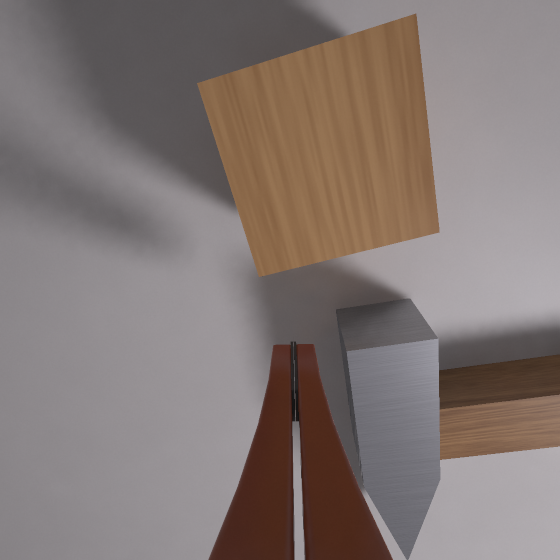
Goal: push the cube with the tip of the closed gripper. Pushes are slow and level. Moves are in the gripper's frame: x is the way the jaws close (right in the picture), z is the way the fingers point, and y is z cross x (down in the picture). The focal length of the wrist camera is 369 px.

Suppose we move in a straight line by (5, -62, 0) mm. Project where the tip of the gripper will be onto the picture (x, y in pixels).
(307, 158)

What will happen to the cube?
It slides, and turns clockwise by about 20° (seen from above).
